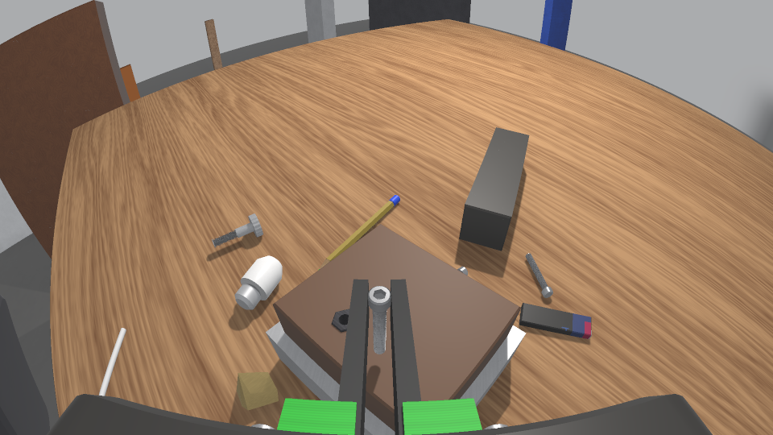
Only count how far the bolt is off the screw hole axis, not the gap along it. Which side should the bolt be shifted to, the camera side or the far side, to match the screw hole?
The far side, 20.4 mm.
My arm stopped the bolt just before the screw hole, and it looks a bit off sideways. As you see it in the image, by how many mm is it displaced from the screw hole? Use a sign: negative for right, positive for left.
-13.3 mm
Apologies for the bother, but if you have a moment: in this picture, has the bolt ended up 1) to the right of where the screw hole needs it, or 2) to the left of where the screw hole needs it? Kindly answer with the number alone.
1
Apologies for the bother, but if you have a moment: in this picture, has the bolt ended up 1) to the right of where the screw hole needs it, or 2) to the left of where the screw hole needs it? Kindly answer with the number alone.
1
